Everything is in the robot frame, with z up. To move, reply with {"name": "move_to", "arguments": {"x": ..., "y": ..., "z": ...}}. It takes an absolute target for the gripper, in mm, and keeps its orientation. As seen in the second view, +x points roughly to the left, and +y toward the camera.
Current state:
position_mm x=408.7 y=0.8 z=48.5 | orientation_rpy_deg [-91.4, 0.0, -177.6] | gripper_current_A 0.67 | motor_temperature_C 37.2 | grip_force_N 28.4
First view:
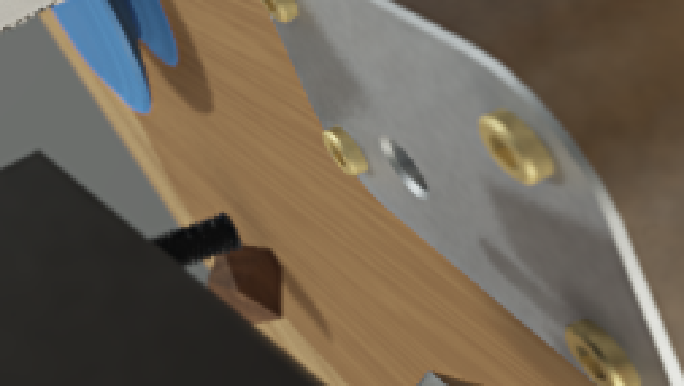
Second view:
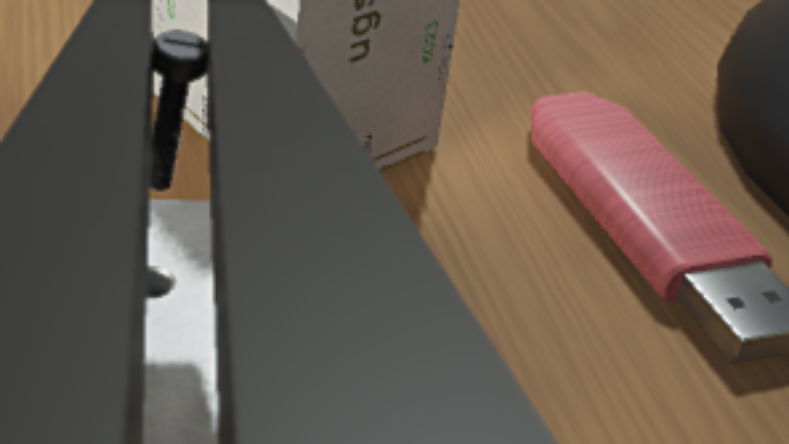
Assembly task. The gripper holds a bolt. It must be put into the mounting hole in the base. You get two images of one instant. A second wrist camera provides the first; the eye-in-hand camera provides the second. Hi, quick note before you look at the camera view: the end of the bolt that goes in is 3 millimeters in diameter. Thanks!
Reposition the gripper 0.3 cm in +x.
{"name": "move_to", "arguments": {"x": 411.7, "y": 0.8, "z": 48.5}}
